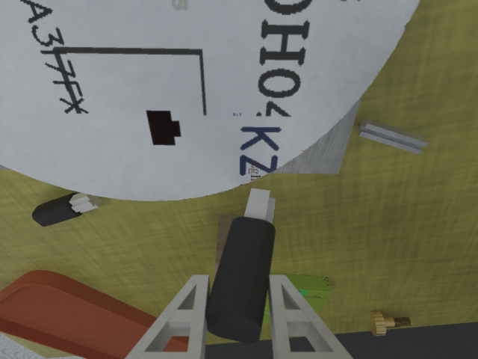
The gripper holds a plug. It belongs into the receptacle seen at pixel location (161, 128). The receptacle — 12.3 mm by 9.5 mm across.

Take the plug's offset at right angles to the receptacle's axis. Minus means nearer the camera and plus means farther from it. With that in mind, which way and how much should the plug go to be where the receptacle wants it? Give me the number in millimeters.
-23.6 mm

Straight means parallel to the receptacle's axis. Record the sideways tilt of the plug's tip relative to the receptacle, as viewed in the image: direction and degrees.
Right, 11.6°

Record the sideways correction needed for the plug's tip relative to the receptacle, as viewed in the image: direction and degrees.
Left, 11.6°

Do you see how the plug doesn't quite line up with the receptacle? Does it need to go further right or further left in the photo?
It needs to go further left.

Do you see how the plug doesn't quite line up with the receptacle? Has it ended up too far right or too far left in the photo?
It's ended up too far right.

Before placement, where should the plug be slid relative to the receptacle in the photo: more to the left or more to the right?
It should be slid more to the left.
